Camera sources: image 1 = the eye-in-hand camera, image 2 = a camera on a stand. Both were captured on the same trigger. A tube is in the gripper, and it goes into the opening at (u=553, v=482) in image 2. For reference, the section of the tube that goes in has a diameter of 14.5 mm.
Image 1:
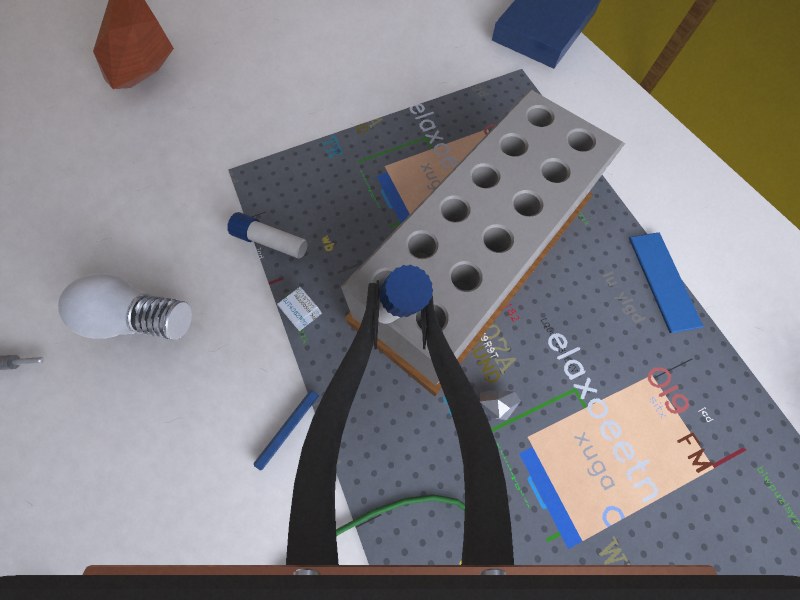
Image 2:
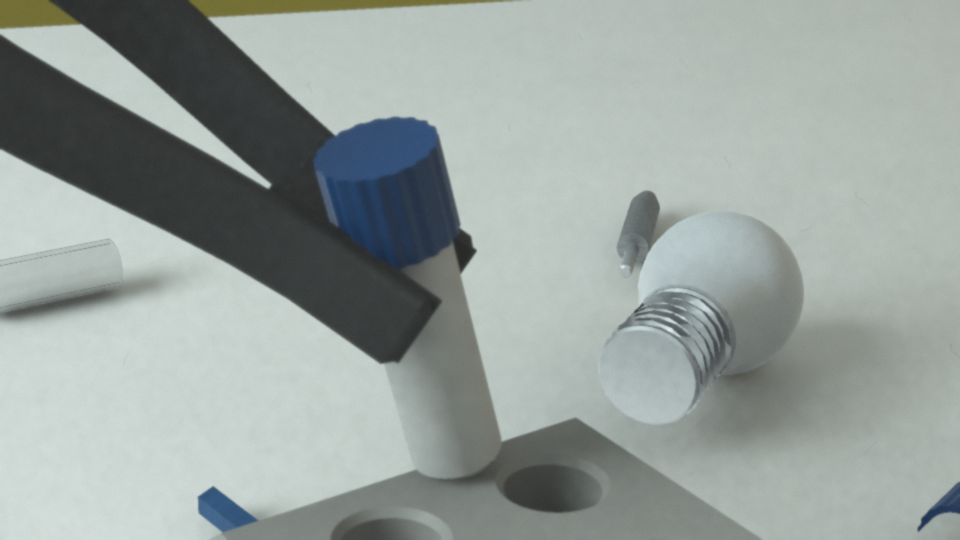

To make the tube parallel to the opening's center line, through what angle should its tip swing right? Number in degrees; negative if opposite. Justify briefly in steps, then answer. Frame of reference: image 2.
Tip at (457, 453)
50 mm back along its center line: (384, 179)
If it were straight, that would be at (464, 152)
The difference has a component of 77.0 px left
At about 6.97 px/mm, that's 77.0 / 6.97 = 11.0 mm
Its top leans asin(11.0 / 50) = 13° that way, so its tip points right
=> -13
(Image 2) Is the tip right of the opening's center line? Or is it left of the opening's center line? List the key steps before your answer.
Tip at (457, 453), opening at (553, 482)
Gap along the axis ≈ 2.2 mm
Pushed straight in, it lands at (457, 465)
Its miss has a component of 96.2 px left
Scale that way ≈ 6.44 px/mm
Offset = 96.2 / 6.44 = 14.9 mm
=> left
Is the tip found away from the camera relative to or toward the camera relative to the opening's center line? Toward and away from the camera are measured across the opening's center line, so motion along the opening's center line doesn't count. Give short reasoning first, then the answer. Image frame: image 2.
Image 2: tip at (457, 453), opening at (553, 482)
Image 1: tip at (385, 309), opening at (386, 282)
Let g be the gap along the axis, d the offset away from image 2's camera, and s the offset to the right in image 2
s ≈ -15.0 mm
In image 2 it looks 3.7 mm out along the axis: 0.86 g + 0.51 d + 0.02 s = 3.7
In image 1 it looks -1.9 mm across the axis (right is positive): -0.99 d - 0.14 s = -1.9
Solving: g = 2.3 mm, d = 4.0 mm
=> away
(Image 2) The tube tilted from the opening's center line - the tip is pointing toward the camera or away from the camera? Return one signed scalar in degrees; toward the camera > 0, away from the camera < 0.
-9
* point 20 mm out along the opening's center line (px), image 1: (385, 266)
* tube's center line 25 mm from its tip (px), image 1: (394, 301)
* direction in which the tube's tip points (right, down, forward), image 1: [-0.20, 0.16, 0.97]
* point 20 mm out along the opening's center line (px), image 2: (558, 366)
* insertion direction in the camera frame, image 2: [-0.02, 0.92, 0.40]
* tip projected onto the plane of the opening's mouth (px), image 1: (385, 310)
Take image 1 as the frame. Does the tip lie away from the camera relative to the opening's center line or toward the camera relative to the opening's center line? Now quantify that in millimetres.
toward, 15.4 mm
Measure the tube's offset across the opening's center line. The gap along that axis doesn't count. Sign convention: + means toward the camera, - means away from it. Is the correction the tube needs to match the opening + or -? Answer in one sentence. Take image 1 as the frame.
The correction is -.
